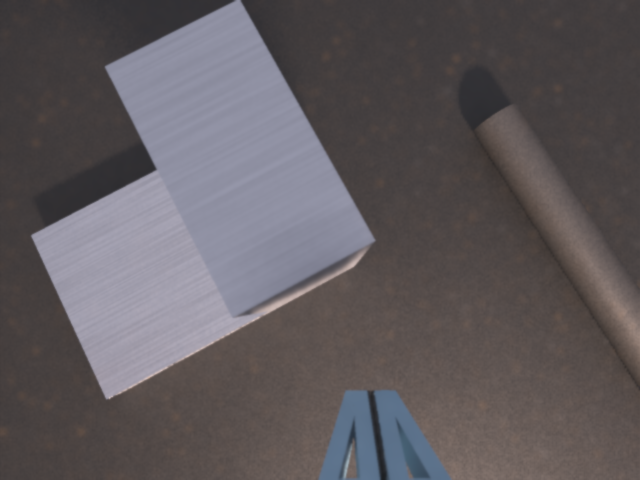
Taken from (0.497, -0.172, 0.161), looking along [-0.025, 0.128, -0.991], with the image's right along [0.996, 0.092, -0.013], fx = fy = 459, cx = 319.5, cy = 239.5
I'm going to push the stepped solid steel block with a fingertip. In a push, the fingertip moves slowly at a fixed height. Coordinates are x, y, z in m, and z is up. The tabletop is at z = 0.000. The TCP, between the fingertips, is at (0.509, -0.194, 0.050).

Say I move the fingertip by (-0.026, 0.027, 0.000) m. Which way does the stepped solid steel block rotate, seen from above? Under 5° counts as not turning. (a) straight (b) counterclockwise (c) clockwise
a

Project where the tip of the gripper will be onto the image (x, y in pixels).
(272, 271)

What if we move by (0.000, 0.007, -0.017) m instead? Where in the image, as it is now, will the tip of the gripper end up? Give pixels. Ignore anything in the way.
(366, 358)

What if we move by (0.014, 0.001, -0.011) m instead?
(421, 390)

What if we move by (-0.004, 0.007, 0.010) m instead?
(359, 374)
